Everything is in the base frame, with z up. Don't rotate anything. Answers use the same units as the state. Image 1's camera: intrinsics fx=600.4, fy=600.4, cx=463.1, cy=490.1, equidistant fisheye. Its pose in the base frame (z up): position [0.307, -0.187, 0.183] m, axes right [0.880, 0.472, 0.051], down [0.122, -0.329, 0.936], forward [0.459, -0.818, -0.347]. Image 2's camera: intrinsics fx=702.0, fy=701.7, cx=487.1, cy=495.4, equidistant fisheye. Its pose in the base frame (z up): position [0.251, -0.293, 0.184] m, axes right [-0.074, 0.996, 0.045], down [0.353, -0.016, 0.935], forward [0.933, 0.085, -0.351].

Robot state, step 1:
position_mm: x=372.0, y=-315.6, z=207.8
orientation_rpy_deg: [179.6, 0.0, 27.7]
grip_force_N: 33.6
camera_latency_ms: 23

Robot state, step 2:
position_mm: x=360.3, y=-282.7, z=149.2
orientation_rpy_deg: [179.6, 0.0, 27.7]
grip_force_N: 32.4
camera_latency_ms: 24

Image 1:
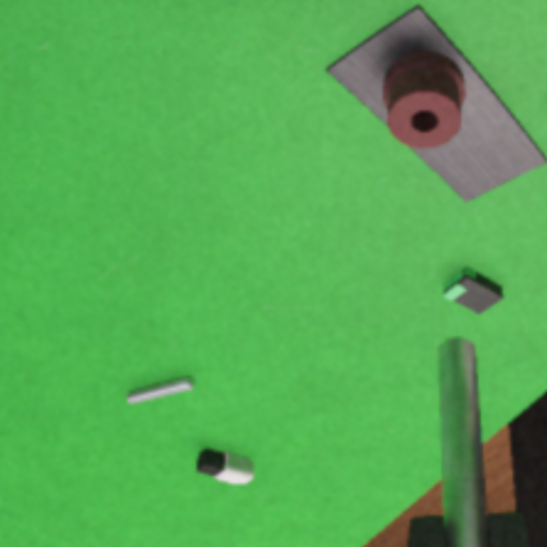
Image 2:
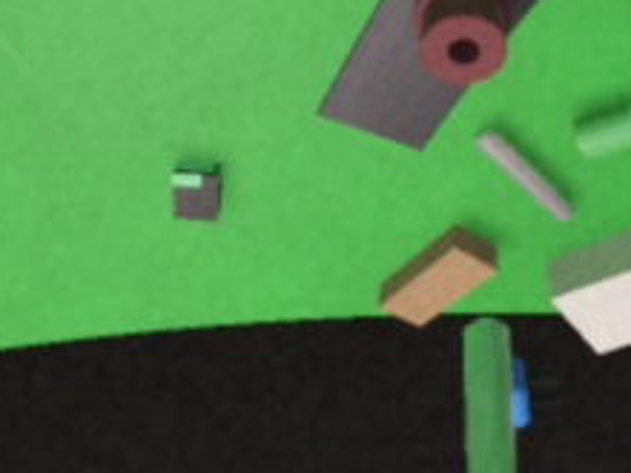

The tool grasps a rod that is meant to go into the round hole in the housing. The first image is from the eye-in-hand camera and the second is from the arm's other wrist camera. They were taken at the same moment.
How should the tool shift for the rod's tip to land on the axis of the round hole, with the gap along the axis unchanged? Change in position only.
x=-5.3, y=-2.3, z=0.0
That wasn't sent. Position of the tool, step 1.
x=372.0, y=-315.6, z=207.8
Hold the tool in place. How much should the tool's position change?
x=0.0, y=0.0, z=0.0
